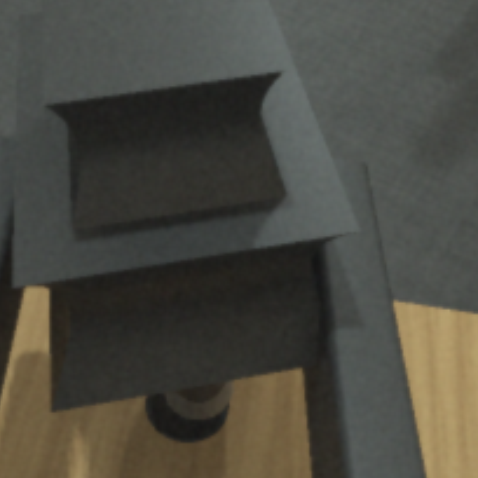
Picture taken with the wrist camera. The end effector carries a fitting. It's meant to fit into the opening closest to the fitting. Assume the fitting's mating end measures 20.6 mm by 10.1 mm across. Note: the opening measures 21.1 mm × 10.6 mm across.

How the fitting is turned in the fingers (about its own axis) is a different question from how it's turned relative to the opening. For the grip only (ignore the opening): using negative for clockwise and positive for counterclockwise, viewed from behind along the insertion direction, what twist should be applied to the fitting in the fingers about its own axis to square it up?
-9°

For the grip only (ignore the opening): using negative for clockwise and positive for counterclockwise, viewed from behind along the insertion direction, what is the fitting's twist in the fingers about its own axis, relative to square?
9°

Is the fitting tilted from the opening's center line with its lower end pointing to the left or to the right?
Right

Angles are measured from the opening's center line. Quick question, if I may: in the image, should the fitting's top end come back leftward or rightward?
It should come back 9° rightward.

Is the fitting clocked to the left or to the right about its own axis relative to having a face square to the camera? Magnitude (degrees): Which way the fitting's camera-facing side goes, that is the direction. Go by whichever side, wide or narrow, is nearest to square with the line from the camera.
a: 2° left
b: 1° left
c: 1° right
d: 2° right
d

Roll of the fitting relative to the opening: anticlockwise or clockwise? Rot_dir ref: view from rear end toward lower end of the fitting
Anticlockwise

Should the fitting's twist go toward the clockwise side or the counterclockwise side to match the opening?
clockwise

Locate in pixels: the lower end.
(194, 364)

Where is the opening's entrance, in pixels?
(192, 376)

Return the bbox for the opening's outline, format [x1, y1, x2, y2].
[152, 322, 230, 436]

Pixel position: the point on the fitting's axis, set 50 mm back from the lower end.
(161, 104)

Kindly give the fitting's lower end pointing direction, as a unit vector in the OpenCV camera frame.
[0.05, 0.77, 0.63]

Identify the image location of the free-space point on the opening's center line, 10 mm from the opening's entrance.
(197, 336)

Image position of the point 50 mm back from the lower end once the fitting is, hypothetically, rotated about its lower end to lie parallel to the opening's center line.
(224, 108)

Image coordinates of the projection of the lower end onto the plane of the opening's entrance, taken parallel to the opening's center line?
(193, 376)
